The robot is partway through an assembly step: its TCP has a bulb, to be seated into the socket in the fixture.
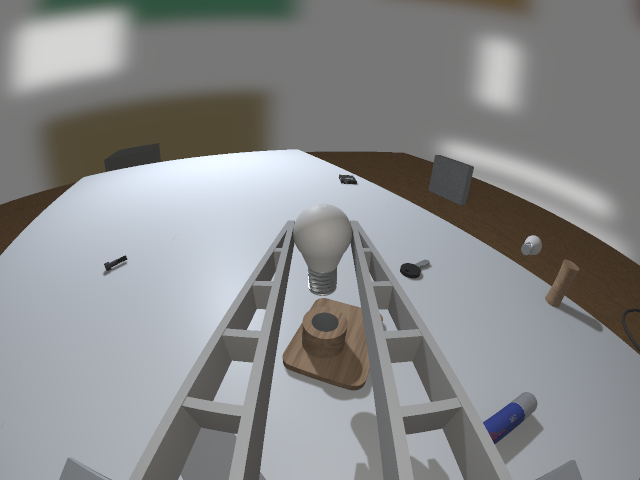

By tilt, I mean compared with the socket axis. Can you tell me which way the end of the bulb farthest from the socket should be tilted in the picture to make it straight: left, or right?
Right

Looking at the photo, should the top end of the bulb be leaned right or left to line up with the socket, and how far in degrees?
Right, 4°

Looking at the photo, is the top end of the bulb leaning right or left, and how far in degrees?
Left, 4°

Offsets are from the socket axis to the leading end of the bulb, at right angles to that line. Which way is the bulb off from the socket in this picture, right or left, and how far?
Left, 3.1 mm

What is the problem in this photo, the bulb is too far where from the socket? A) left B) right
A

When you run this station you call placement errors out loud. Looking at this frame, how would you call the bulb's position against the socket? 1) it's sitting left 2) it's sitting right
1
